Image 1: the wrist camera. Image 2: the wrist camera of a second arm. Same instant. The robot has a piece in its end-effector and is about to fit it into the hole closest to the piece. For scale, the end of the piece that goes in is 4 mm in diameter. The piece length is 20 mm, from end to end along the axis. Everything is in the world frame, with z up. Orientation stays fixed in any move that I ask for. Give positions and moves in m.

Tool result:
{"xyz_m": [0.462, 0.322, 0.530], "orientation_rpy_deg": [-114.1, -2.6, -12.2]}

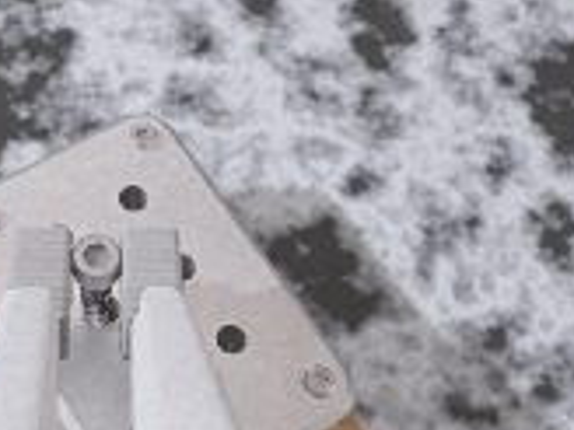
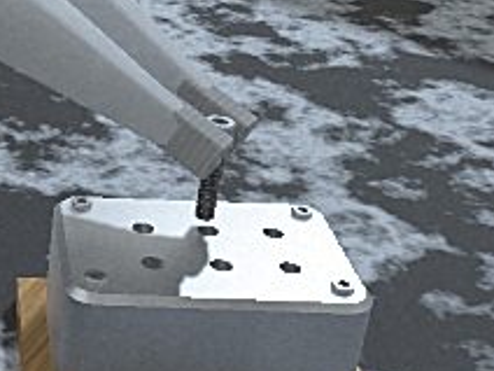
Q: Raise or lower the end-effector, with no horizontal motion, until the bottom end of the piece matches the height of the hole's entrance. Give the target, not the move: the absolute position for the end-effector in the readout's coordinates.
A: [0.462, 0.322, 0.528]
